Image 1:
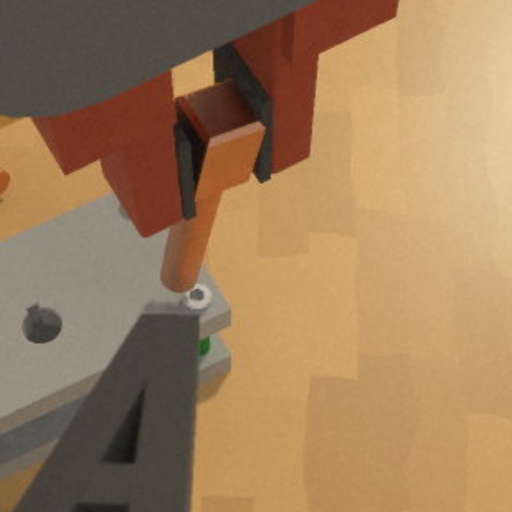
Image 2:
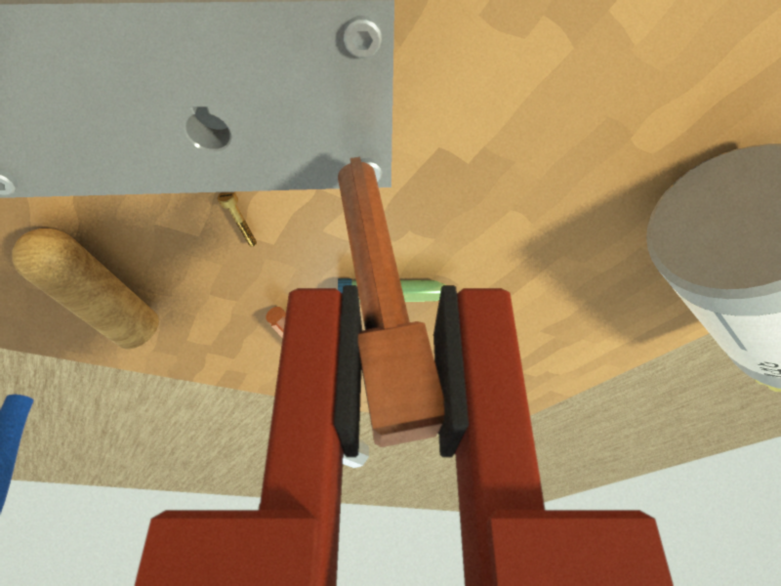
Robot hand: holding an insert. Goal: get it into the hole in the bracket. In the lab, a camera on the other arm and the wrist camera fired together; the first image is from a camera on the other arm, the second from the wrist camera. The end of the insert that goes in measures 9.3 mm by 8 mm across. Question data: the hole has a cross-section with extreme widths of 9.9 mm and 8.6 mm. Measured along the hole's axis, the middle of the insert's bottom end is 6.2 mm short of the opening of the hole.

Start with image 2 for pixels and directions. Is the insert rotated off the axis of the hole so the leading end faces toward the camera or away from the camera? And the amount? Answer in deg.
toward, 4°
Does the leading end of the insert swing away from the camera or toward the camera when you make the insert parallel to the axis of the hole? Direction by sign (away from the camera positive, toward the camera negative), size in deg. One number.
4
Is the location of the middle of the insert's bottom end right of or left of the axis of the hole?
right
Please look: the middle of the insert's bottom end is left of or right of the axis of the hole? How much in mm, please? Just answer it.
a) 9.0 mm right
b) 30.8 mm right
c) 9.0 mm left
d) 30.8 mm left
b
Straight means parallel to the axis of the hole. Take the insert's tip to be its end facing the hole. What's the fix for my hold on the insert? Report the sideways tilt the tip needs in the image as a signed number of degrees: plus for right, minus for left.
9°
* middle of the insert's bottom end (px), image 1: (178, 276)
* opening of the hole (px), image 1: (41, 325)
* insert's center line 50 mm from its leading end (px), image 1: (216, 127)
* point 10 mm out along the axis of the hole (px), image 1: (33, 301)
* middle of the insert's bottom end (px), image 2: (356, 175)
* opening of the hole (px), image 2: (207, 132)
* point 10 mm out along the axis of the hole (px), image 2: (198, 164)
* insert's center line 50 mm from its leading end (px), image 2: (403, 406)
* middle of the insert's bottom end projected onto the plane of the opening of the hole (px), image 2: (356, 156)
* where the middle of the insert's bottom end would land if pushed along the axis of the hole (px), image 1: (179, 292)
